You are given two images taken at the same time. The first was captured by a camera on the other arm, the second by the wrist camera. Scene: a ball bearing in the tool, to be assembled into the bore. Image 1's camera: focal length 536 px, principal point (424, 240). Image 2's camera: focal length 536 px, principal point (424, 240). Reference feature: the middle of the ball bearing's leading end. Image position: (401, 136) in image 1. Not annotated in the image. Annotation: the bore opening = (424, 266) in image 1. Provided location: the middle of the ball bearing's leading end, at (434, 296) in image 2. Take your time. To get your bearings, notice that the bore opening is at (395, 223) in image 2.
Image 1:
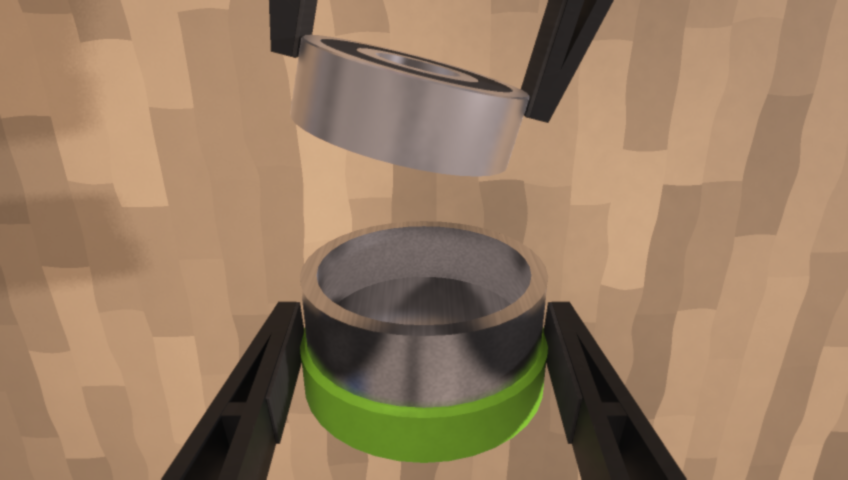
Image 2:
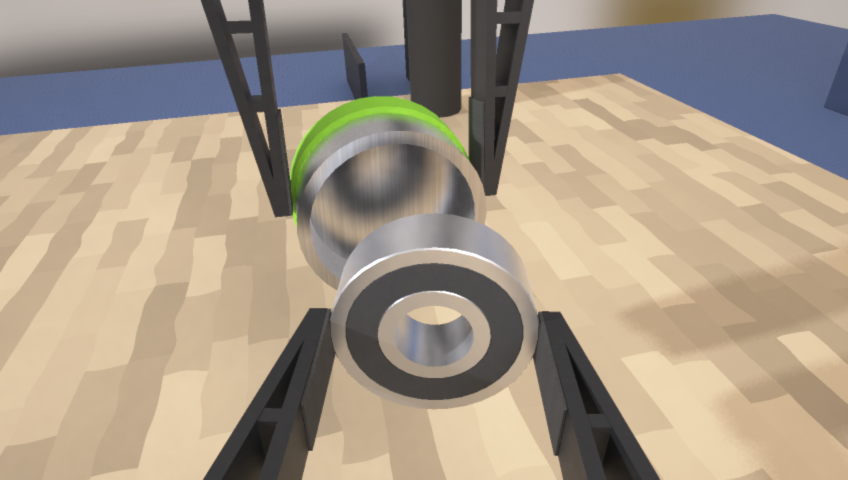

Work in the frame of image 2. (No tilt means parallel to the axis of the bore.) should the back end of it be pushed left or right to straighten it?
right
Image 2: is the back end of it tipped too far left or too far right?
left
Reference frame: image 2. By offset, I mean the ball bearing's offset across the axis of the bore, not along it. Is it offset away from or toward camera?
Away
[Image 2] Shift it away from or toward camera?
Toward
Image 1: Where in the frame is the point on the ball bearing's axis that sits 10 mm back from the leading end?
(413, 87)
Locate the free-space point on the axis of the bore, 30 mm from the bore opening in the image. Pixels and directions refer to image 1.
(424, 126)
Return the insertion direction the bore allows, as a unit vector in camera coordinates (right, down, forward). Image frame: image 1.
[0.00, 0.91, 0.41]
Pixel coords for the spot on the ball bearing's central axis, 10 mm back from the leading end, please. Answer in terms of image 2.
(434, 324)
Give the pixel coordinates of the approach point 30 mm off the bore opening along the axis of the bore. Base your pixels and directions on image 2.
(418, 285)
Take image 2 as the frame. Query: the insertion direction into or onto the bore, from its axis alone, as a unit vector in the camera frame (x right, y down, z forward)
[-0.22, -0.49, 0.85]
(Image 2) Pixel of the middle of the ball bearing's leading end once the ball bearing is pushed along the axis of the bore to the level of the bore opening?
(411, 241)
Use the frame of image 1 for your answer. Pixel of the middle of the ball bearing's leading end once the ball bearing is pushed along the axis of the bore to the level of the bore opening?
(403, 254)
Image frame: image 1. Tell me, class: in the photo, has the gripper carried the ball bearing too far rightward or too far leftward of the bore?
It has carried it too far leftward.
